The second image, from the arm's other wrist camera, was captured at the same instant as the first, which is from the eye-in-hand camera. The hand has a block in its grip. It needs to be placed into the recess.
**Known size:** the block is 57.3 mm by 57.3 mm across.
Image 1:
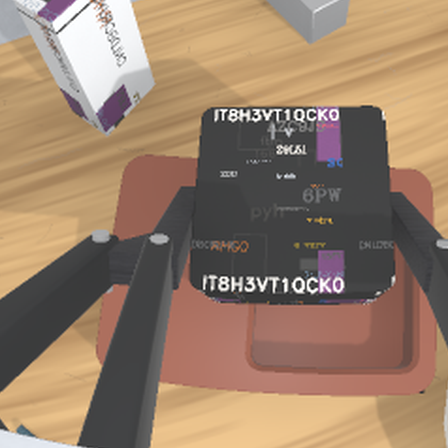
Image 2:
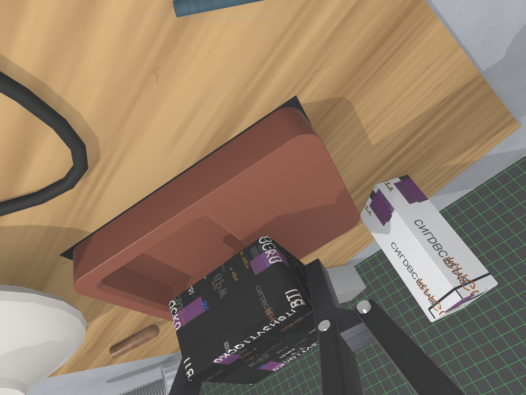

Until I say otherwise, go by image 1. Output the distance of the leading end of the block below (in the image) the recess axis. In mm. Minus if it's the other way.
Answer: -22.6
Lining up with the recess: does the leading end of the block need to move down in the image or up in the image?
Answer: Down
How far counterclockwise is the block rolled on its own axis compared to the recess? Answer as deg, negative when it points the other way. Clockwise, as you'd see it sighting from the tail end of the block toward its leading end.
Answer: 2
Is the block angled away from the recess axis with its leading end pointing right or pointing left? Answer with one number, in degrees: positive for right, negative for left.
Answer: 3
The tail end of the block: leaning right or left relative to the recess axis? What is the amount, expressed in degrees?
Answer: Left, 3°
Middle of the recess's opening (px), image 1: (336, 289)
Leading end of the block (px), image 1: (294, 224)
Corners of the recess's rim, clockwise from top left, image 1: (261, 209), (413, 215), (413, 368), (249, 365)
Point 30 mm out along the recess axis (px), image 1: (348, 277)
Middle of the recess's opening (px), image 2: (189, 272)
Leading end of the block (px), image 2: (245, 285)
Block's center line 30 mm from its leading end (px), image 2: (269, 340)
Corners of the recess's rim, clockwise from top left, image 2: (96, 286), (204, 216), (265, 261), (178, 313)
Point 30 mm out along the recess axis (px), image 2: (204, 330)
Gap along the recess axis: 10.3 mm
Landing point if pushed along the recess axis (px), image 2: (239, 268)
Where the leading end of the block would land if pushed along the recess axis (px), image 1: (292, 231)
